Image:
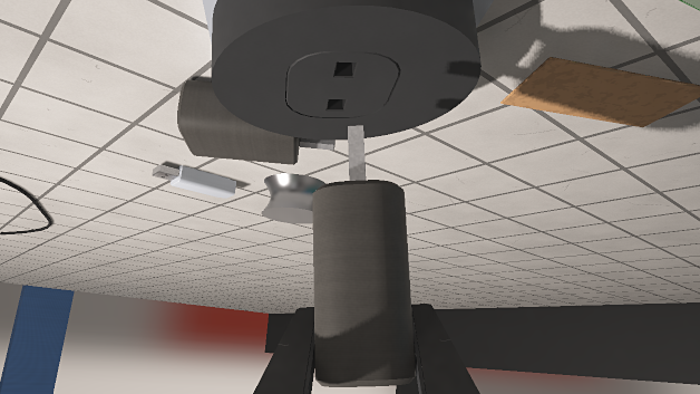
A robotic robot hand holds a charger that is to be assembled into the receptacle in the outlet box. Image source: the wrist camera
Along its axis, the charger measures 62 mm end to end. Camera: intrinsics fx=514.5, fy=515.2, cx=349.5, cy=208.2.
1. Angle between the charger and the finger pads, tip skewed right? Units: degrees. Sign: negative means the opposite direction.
0
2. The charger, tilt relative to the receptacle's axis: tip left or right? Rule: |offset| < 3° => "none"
none
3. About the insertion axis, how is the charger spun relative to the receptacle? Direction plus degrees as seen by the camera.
CCW 11°
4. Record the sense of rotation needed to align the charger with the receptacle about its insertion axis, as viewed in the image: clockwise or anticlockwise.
clockwise
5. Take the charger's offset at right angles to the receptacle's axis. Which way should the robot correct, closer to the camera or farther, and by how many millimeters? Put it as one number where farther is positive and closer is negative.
+9.1 mm
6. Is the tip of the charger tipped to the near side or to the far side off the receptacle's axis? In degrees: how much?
0°
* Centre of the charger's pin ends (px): (357, 144)
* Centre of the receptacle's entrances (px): (340, 88)
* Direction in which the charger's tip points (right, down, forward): [-0.03, -0.97, 0.25]
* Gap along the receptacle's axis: 22.1 mm
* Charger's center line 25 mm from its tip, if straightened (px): (362, 232)
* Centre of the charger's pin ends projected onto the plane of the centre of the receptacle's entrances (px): (352, 73)
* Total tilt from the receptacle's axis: 1°
